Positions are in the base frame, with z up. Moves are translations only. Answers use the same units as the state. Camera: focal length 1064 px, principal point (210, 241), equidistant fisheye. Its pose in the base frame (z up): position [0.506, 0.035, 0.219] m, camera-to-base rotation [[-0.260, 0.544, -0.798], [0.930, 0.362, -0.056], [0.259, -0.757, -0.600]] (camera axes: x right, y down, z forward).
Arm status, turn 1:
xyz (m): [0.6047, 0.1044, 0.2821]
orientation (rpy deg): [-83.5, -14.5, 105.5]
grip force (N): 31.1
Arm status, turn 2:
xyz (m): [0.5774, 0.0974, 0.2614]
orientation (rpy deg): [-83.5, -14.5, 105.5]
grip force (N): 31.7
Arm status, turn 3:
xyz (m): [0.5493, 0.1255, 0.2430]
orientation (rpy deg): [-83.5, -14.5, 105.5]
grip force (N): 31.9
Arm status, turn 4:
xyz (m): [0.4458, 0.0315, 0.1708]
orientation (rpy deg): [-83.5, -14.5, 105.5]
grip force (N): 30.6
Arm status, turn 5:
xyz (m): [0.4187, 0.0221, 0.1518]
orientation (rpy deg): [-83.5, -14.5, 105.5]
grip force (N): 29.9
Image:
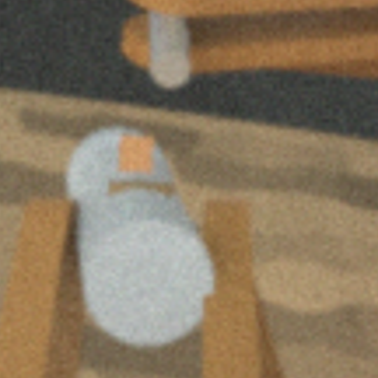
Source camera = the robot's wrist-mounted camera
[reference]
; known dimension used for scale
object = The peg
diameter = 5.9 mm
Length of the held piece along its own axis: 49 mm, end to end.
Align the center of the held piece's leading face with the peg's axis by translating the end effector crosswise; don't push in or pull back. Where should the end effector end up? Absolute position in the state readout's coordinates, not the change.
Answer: [0.4162, 0.0280, 0.1574]

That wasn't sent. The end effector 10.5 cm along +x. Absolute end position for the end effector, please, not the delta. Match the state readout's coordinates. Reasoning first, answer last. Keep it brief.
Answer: Now at [0.4187, 0.0221, 0.1518]
Move by [0.1050, 0.0000, 0.0000]
x: 0.4187 + 0.1050 = 0.5237
y: 0.0221 + 0.0000 = 0.0221
z: 0.1518 + 0.0000 = 0.1518
Answer: [0.5237, 0.0221, 0.1518]
